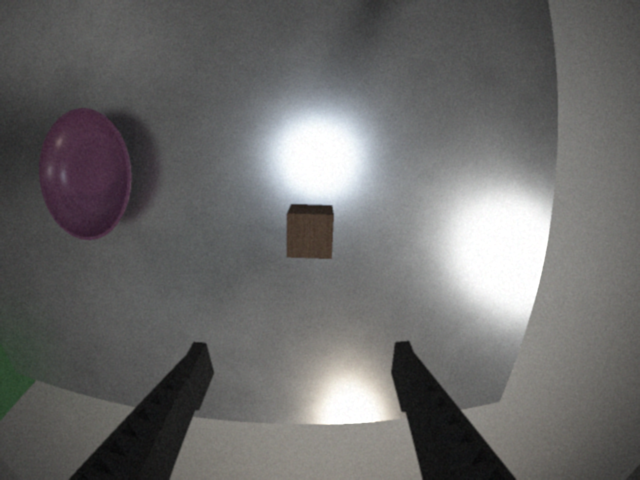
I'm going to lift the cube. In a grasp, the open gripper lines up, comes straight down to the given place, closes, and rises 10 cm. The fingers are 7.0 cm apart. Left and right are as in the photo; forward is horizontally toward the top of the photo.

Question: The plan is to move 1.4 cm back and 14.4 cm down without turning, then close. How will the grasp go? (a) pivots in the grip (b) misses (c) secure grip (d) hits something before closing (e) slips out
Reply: c

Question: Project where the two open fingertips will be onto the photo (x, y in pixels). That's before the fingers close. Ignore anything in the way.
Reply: (268, 256) and (355, 254)

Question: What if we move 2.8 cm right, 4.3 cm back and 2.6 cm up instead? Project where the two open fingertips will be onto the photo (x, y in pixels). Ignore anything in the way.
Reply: (282, 477) and (451, 464)

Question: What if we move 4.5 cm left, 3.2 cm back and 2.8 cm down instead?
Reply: (160, 363) and (285, 371)
